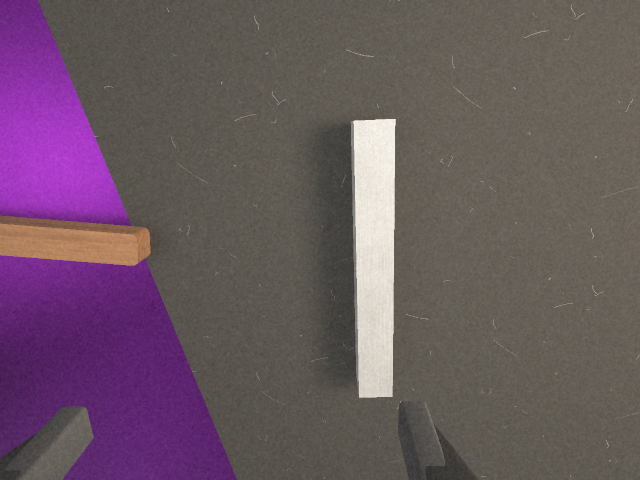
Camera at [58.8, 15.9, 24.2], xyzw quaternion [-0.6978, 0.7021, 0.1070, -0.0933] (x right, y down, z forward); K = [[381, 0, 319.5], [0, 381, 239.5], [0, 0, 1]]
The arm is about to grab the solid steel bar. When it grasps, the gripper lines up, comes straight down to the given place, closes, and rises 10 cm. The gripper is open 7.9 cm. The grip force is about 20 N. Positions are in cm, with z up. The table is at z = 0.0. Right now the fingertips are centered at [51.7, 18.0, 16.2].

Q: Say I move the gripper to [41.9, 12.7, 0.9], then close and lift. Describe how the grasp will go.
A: It swings in the fingers, since they grip too far from its center of mass.

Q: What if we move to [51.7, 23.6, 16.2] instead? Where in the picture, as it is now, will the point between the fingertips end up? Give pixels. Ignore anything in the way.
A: [28, 418]

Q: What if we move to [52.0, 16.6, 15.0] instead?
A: [301, 379]
